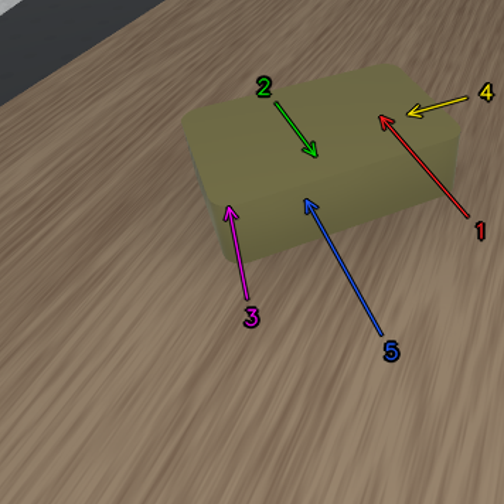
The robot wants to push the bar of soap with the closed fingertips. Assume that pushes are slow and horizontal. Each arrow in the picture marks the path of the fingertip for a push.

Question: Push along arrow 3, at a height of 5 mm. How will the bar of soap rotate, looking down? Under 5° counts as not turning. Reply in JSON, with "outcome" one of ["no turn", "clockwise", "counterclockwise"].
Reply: {"outcome": "clockwise"}

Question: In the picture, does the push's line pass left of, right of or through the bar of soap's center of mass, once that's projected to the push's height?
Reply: Left of it

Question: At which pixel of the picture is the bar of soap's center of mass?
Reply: [320, 151]

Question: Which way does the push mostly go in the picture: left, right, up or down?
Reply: up

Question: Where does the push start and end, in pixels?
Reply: From [247, 298] to [228, 207]
